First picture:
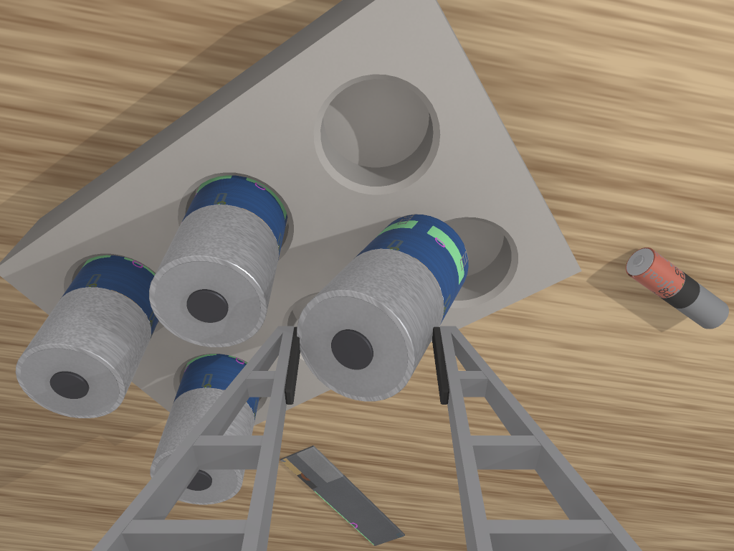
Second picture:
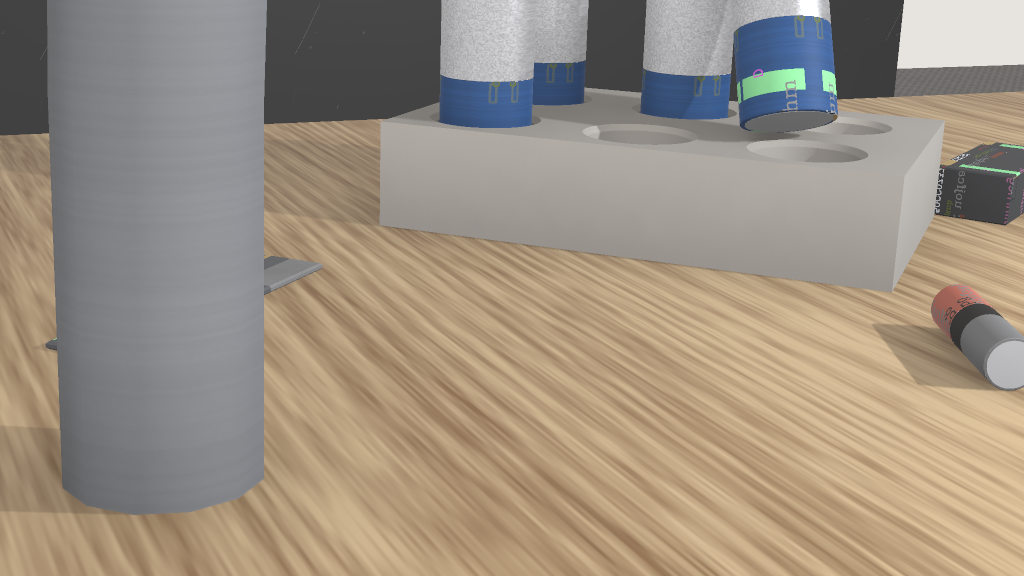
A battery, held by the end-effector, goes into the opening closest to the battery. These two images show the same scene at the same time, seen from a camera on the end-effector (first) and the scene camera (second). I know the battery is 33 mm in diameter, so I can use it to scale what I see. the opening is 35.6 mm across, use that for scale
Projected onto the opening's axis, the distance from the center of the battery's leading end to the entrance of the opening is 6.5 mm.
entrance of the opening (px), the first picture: (462, 265)
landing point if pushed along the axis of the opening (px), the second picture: (787, 141)
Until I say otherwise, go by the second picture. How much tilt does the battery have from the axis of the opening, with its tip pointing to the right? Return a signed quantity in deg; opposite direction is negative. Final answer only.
9
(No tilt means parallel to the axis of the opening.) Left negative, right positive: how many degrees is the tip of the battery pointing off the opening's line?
9°
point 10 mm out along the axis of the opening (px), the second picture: (809, 120)
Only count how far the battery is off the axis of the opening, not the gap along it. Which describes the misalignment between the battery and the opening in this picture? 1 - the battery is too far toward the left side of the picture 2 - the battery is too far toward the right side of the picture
1
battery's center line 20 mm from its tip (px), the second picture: (784, 64)
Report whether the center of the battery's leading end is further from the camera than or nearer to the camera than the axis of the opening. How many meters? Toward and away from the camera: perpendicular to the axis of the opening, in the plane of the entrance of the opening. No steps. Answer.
0.016 m further
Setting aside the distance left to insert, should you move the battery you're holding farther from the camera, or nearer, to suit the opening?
Nearer
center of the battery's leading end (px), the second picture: (788, 122)
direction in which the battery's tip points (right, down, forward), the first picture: [0.37, -0.40, 0.84]
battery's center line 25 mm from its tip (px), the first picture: (398, 290)
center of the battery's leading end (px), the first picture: (421, 259)
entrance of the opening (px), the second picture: (807, 150)
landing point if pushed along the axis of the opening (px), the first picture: (420, 249)
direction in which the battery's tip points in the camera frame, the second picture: [0.05, 0.99, -0.12]
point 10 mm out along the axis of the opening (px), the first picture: (466, 281)
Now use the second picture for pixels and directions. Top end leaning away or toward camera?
away
